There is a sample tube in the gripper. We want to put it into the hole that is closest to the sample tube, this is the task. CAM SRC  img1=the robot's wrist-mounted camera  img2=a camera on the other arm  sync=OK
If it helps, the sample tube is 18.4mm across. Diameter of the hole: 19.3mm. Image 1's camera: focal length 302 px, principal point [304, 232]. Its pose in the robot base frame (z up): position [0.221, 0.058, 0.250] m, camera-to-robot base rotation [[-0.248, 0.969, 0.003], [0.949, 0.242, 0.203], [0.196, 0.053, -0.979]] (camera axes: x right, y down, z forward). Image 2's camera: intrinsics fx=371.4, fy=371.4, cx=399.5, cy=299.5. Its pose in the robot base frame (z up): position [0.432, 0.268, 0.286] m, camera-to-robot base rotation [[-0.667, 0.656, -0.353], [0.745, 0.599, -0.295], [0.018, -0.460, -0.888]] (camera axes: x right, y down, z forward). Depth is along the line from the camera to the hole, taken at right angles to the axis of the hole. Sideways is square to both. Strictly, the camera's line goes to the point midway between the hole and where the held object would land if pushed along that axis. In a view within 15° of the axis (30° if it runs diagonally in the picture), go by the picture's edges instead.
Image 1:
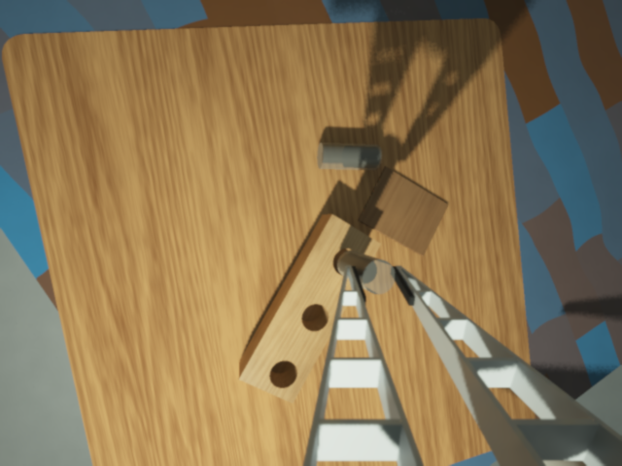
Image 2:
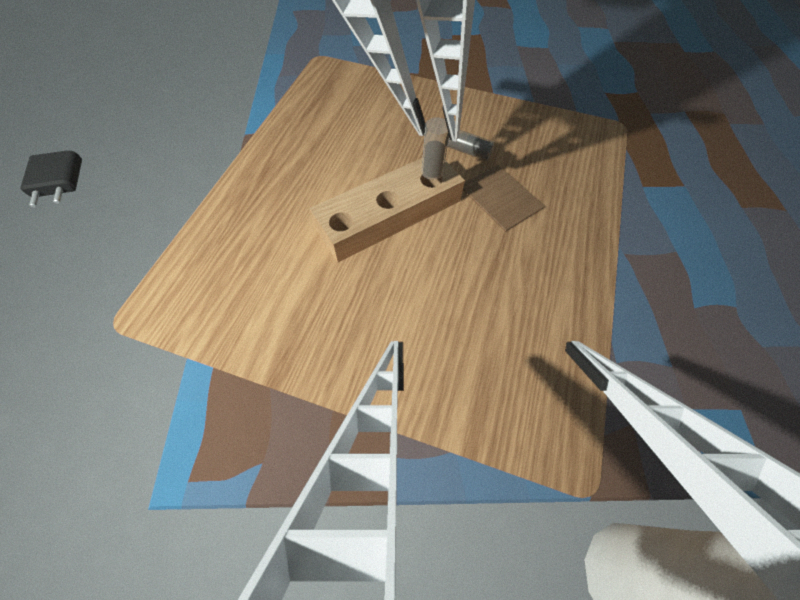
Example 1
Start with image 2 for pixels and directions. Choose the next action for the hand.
It's lined up and straight, so guide it straight in.
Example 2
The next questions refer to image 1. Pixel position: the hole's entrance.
[346, 262]
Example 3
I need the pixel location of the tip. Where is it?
[350, 264]
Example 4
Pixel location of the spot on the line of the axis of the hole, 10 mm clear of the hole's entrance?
[351, 264]
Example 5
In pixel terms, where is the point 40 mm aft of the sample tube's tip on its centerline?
[375, 275]
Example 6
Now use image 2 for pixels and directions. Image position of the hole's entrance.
[431, 179]
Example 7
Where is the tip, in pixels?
[432, 172]
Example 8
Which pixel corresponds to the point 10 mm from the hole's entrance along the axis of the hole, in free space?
[432, 170]
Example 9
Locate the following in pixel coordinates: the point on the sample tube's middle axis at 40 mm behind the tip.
[437, 130]
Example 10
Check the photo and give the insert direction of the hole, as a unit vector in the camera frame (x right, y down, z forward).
[-0.02, 0.46, 0.89]
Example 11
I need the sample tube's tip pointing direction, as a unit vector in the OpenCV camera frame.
[-0.02, 0.46, 0.89]
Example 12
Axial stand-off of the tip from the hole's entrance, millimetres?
8 mm
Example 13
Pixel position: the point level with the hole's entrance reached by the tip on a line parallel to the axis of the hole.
[431, 179]
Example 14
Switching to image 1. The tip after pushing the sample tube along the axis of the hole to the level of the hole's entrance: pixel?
[346, 262]
